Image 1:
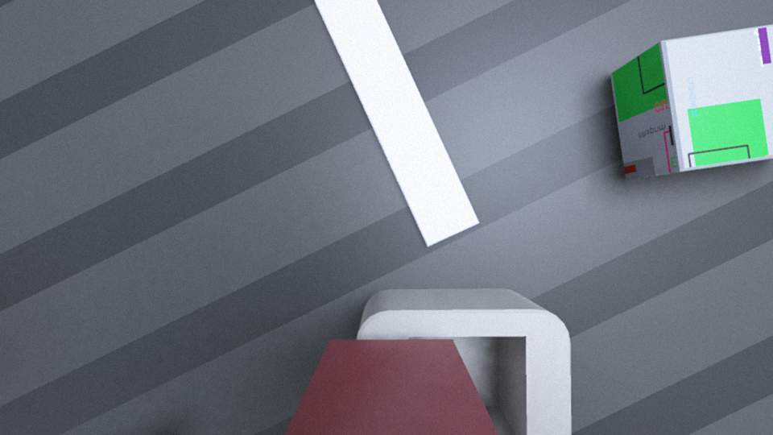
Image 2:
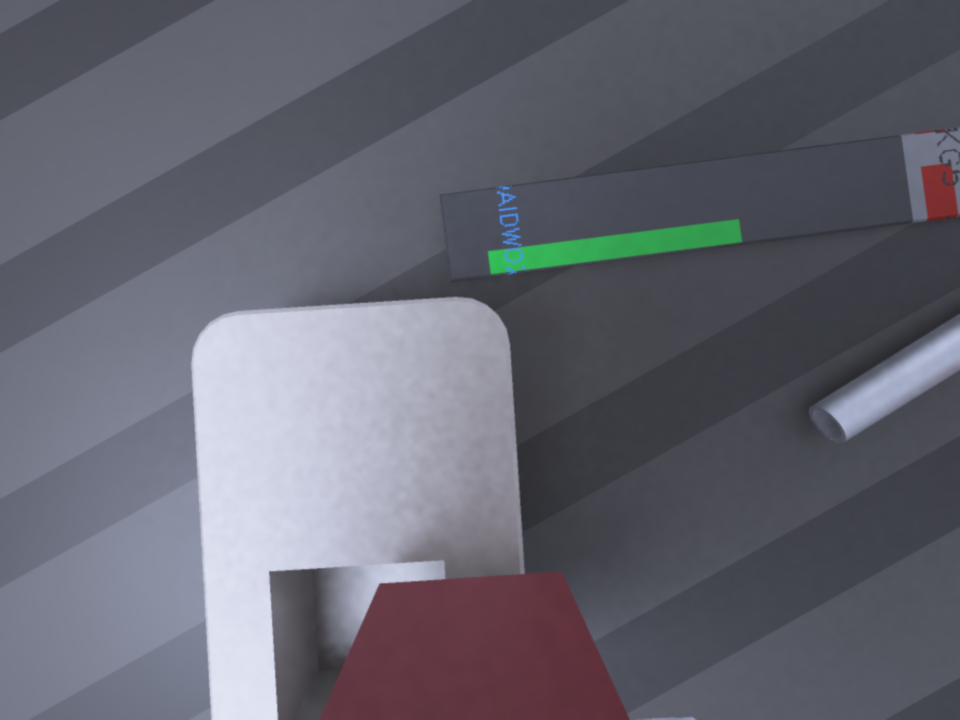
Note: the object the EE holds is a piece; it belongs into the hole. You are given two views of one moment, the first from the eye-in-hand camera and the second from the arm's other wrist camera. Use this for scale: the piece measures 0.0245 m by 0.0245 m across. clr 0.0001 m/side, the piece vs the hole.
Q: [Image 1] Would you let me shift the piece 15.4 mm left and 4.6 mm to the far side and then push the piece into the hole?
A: Not yet. That move goes the wrong way. Shift the piece 15.4 mm right and 4.6 mm to the far side. Then push it straight in.
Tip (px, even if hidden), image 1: (391, 397)
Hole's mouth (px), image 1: (467, 395)
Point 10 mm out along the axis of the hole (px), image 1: (480, 423)
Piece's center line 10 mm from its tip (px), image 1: (391, 428)
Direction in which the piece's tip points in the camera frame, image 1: [0.01, -0.02, 1.00]
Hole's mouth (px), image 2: (361, 654)
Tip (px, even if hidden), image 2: (476, 666)
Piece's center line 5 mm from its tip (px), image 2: (476, 688)
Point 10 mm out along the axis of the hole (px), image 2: (343, 699)
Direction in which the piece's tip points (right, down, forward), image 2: [0.00, 0.03, 1.00]
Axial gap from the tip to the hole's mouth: 2.8 mm
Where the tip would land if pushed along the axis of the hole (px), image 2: (476, 654)
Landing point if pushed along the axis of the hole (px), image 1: (391, 390)
